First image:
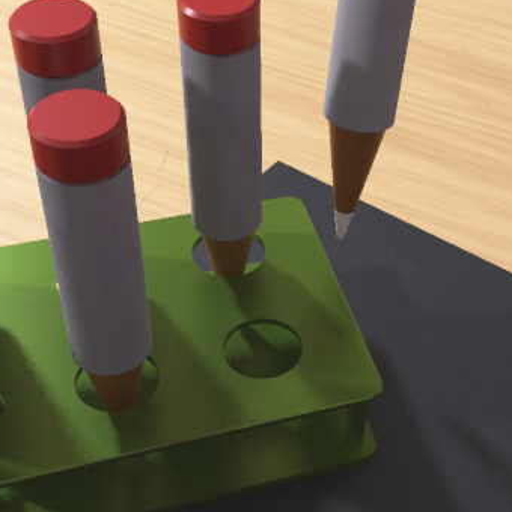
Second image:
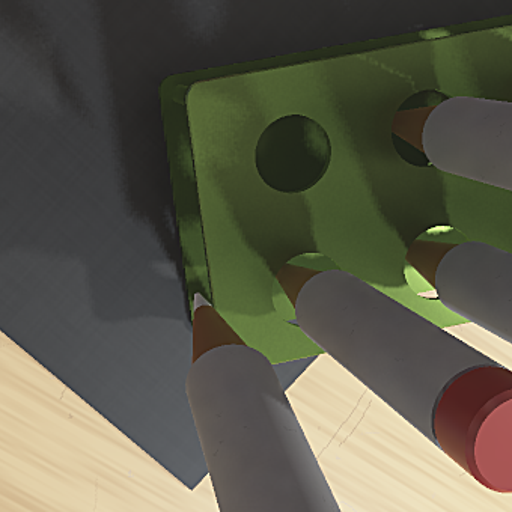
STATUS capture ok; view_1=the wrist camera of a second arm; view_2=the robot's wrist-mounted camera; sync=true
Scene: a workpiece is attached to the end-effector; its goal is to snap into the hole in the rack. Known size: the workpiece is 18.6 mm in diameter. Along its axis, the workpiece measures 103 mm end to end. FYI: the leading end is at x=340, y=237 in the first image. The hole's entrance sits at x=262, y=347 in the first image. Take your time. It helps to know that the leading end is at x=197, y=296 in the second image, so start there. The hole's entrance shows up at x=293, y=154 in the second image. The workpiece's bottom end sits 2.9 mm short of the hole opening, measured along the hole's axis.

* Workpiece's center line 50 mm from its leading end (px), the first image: x=365, y=69
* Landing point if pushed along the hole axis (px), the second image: x=194, y=292
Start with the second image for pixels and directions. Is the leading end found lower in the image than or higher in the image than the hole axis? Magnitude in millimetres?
Lower, 35 mm
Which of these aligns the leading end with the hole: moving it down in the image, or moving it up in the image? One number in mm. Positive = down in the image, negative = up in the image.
-35
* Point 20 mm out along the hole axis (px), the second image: x=330, y=167
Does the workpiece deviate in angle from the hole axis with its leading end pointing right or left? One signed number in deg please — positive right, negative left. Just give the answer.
7
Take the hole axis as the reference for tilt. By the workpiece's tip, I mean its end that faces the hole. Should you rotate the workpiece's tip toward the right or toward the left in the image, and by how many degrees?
Toward the left, 7°
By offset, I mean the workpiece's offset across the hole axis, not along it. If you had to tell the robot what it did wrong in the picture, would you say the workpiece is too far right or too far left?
I'd say it's too far left.
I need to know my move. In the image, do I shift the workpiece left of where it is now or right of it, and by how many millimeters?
Right of it, 25 mm
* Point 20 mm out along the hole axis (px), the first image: x=262, y=292
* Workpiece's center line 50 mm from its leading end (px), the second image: x=245, y=423
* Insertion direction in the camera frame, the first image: [-0.05, 0.73, 0.68]
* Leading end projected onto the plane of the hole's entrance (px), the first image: x=339, y=244
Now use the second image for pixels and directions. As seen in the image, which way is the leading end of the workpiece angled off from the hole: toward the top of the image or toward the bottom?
top
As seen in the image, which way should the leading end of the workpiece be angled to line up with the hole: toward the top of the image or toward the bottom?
bottom
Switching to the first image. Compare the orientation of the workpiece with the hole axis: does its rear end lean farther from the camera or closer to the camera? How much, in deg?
Farther, 11 degrees
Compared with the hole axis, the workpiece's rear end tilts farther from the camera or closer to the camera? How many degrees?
Farther, 11 degrees
